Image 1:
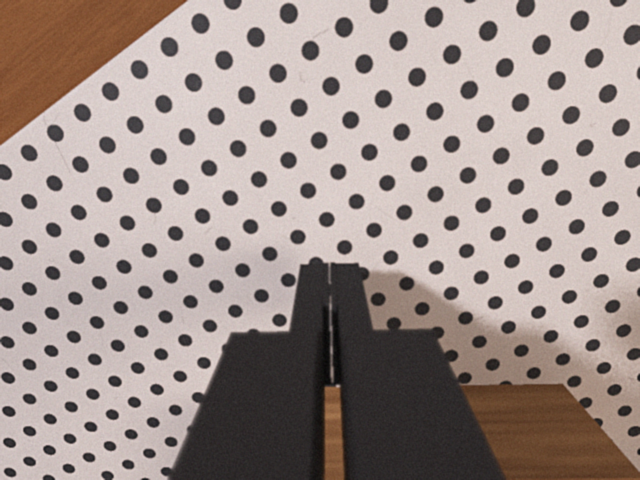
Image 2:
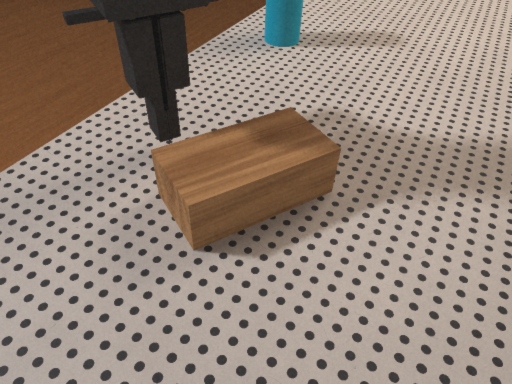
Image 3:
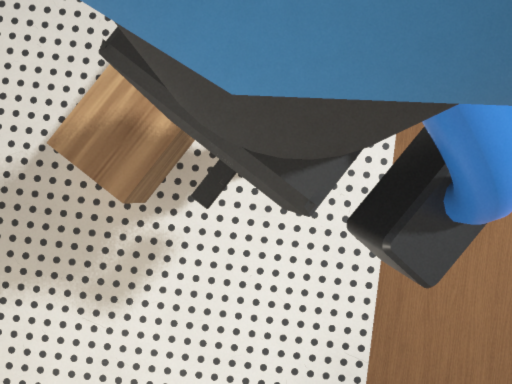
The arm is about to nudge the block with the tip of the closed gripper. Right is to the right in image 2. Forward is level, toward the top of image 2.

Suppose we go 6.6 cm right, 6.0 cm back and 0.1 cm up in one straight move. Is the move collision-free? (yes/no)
no
